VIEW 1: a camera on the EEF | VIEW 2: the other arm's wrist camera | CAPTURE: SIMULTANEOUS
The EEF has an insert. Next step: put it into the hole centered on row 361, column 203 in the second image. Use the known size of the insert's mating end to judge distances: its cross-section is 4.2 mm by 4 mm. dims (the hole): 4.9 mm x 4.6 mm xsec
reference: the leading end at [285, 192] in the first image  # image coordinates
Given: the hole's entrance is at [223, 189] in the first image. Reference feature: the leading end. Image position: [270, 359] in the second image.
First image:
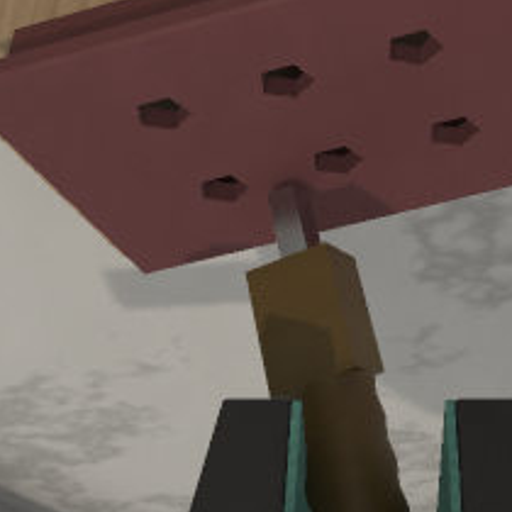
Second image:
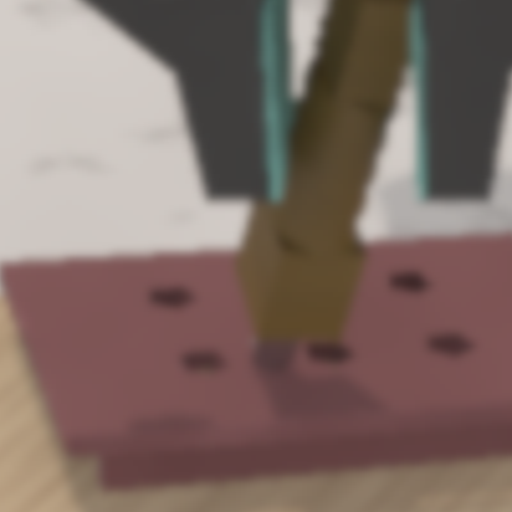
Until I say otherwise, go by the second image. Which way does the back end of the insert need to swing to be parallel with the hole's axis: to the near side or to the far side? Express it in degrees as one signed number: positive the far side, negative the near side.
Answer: 15
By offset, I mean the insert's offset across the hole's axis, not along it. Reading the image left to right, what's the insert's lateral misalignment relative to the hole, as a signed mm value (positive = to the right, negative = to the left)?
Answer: +6.0 mm
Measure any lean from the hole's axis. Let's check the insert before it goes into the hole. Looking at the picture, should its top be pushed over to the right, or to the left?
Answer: Left
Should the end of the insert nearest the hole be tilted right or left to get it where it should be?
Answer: right
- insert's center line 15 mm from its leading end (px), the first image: [323, 356]
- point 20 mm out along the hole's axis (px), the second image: [207, 159]
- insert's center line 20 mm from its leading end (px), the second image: [319, 192]
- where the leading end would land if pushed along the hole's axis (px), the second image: [269, 366]
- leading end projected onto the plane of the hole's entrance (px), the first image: [285, 185]
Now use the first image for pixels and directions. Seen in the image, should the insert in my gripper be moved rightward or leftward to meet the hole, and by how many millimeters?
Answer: Leftward, 6.0 mm
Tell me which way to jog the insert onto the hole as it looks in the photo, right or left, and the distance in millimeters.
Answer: Left, 6.0 millimeters
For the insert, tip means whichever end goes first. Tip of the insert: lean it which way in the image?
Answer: Right
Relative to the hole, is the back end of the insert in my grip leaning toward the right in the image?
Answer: Yes
